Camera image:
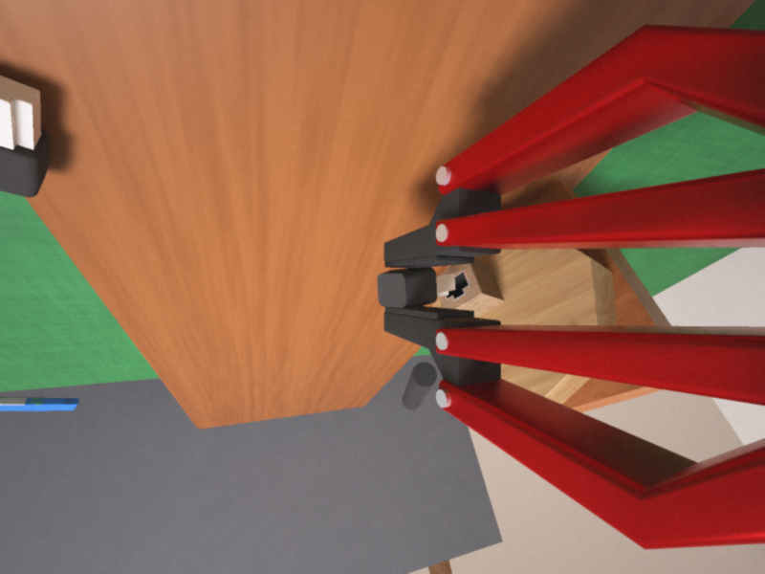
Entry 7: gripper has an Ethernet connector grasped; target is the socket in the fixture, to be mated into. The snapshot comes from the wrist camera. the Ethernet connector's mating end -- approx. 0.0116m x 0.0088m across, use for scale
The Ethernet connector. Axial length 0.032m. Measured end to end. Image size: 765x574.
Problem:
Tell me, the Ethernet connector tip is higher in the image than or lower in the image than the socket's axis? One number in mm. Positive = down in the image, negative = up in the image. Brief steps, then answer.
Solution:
Tip at [443, 281], socket at [455, 285]
Gap along the axis ≈ 8.2 mm
Pushed straight in, it lands at [455, 285]
Its miss has a component of 0.2 px up in the image
Scale that way ≈ 2.33 px/mm
Offset = 0.2 / 2.33 = 0.1 mm
So: -0.1
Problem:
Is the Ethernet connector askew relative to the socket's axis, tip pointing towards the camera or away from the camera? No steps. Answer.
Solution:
Away
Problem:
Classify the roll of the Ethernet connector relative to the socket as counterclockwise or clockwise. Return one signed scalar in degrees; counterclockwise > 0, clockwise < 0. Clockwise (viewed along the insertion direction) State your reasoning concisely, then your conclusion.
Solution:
Across its tip, its midline runs from [442, 270] to [443, 291]
Matched to the socket, that would run from [438, 272] to [448, 290]
So it's rolled about 31° clockwise
So: -31
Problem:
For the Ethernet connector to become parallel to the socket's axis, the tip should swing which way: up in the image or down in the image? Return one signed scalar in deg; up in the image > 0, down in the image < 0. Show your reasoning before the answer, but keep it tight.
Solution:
Tip at [443, 281]
30 mm back along its center line: [395, 289]
If it were straight, that would be at [389, 264]
The difference has a component of 22.1 px down in the image
At about 2.81 px/mm, that's 22.1 / 2.81 = 7.9 mm
Its back end leans asin(7.9 / 30) = 15° that way, so its tip points up in the image
So: -15
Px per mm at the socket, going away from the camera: 1.8
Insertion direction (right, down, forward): [0.75, 0.20, 0.63]
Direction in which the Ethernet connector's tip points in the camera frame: [0.68, -0.11, 0.72]
